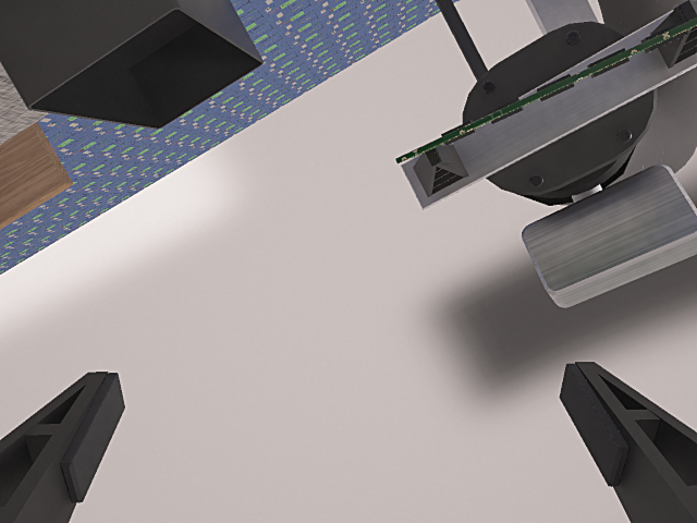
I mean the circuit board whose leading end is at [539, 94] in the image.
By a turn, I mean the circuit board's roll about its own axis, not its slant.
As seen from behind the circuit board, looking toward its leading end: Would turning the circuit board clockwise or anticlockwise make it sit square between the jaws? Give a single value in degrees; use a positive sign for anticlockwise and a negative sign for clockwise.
-5
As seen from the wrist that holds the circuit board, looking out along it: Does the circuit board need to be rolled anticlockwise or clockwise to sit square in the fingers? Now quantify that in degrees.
clockwise, 5°
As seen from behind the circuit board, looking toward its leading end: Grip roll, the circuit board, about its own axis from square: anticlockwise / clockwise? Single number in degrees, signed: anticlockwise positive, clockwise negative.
5
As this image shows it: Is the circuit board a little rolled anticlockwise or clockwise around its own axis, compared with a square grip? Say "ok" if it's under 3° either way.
clockwise
